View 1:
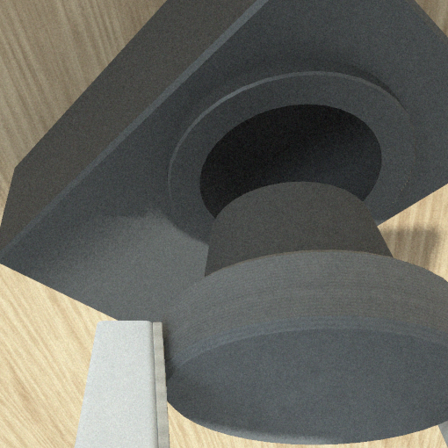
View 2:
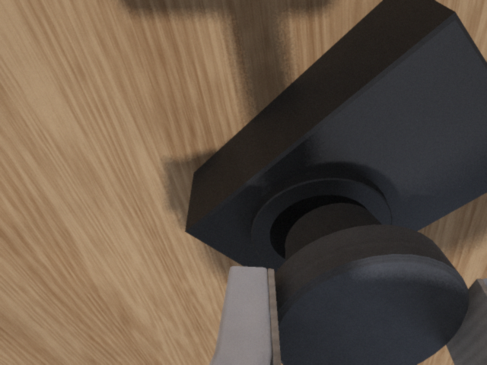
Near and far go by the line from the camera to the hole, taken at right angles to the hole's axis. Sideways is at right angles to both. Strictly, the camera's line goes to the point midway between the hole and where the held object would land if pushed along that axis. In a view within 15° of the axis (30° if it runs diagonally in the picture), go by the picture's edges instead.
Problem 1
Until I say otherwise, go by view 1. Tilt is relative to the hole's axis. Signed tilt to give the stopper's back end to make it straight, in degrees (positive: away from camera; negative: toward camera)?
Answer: -4.7°

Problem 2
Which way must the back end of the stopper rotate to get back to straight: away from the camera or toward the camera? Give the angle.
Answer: Toward the camera, 4.7°

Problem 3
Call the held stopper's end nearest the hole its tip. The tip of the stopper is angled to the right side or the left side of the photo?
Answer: It is angled to the right side.

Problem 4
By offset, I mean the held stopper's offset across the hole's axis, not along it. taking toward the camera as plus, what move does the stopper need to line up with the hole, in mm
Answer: +4.6 mm

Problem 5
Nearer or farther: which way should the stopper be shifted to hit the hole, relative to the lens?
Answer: Nearer

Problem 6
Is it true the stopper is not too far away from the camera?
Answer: No

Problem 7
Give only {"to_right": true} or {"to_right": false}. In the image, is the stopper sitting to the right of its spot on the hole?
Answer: {"to_right": false}

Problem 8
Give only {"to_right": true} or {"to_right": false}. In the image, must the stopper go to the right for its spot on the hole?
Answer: {"to_right": true}

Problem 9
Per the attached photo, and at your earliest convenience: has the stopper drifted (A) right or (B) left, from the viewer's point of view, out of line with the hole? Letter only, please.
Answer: B
